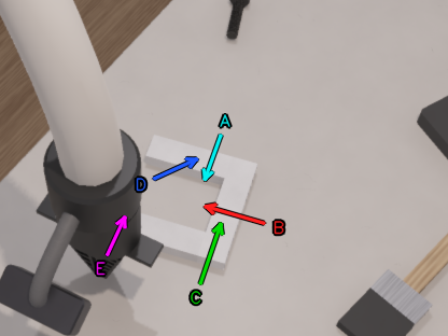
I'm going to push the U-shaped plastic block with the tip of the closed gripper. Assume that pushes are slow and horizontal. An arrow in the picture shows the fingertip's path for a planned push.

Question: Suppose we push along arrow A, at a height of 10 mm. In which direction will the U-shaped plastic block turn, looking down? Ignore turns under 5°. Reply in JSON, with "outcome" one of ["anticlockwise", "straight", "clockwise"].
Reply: {"outcome": "straight"}

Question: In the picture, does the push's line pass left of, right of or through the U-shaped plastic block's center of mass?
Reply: Through it

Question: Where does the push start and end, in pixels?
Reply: From (220, 135) to (205, 179)
